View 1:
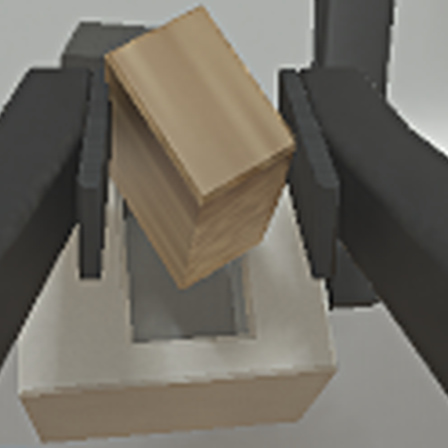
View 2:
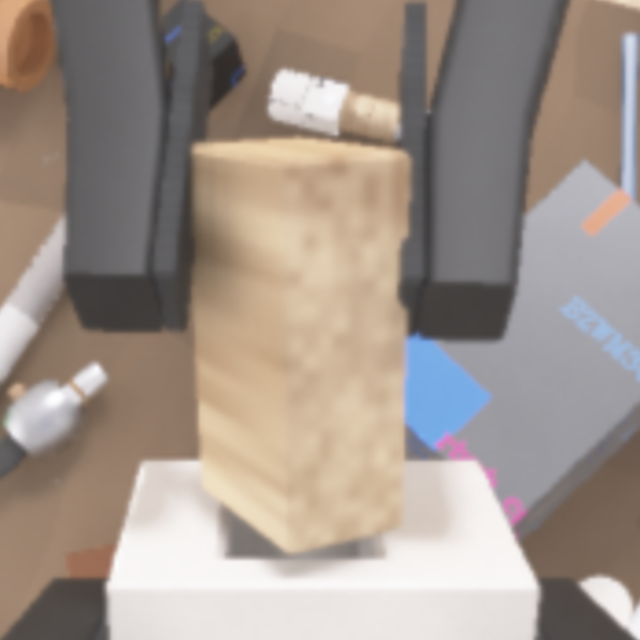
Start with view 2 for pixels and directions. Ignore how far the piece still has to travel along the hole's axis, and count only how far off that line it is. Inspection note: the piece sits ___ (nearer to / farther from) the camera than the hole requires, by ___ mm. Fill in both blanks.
Nearer to, 6 mm
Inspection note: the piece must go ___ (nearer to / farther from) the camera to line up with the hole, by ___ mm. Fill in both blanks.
Farther from, 6 mm
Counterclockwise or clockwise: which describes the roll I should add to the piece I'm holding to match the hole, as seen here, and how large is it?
Clockwise, 27°.
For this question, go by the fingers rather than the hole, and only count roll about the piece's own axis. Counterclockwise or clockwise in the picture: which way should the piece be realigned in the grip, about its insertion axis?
clockwise
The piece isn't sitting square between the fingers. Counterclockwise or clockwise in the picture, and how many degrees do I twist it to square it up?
Clockwise, 31°
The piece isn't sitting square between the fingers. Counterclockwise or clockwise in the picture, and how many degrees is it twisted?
Counterclockwise, 31°
